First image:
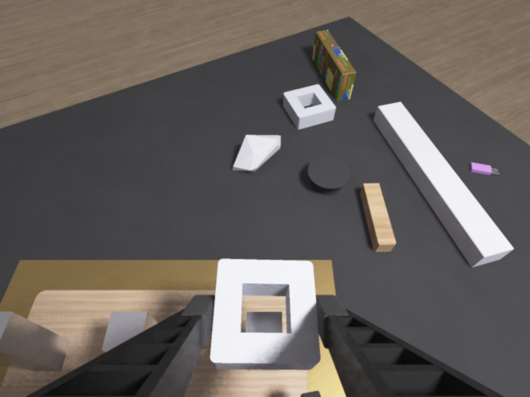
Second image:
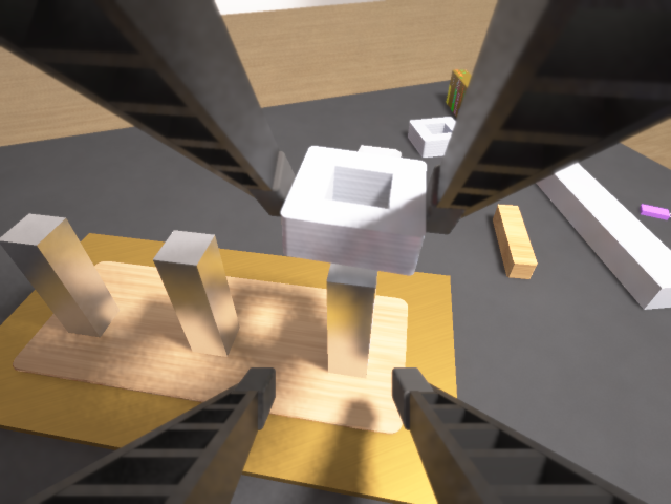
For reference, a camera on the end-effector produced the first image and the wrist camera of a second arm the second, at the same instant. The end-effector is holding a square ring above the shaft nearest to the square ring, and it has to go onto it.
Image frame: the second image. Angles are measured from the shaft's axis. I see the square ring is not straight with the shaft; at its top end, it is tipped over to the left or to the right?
It is tipped to the right.
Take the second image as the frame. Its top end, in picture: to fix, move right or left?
left
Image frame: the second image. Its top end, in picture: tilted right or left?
right
